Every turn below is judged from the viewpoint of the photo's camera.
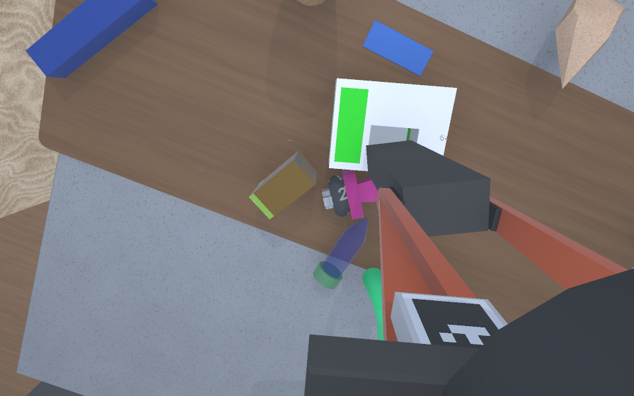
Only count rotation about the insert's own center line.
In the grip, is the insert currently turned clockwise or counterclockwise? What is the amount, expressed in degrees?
counterclockwise, 11.4 degrees
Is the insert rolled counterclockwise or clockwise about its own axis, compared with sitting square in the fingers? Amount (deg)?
counterclockwise, 11.4 degrees
